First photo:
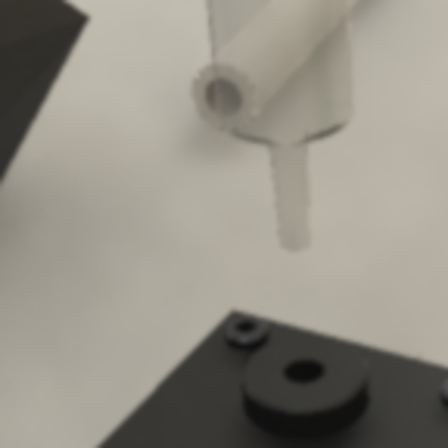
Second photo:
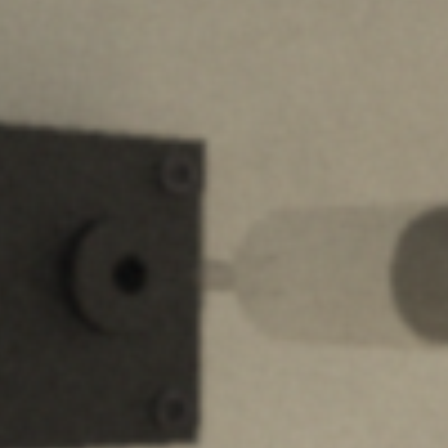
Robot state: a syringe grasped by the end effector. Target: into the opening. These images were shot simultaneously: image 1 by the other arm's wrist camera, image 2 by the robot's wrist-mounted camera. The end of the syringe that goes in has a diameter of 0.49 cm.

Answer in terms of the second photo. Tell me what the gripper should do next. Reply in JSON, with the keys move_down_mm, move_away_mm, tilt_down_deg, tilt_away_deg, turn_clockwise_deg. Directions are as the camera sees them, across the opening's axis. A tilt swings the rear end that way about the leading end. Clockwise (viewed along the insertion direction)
{"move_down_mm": 0.0, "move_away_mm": 0.0, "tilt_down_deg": 0, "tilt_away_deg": 0, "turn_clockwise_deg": 0}
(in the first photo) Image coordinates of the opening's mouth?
[304, 371]
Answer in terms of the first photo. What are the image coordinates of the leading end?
[295, 243]
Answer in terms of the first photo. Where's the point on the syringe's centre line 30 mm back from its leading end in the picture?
[279, 20]
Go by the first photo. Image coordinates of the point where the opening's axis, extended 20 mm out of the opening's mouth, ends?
[295, 243]
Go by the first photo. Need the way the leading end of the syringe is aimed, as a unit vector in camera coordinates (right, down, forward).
[0.02, 0.76, 0.64]
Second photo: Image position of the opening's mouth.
[130, 275]
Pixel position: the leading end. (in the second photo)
[207, 275]
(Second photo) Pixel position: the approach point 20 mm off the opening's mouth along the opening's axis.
[208, 275]
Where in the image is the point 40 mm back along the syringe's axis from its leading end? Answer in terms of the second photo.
[404, 275]
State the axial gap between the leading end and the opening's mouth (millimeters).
20 mm
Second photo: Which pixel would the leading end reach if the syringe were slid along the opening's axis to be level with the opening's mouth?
[130, 275]
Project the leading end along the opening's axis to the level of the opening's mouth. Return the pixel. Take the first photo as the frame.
[304, 371]
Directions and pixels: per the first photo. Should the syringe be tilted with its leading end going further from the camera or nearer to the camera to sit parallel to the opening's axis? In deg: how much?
0 deg
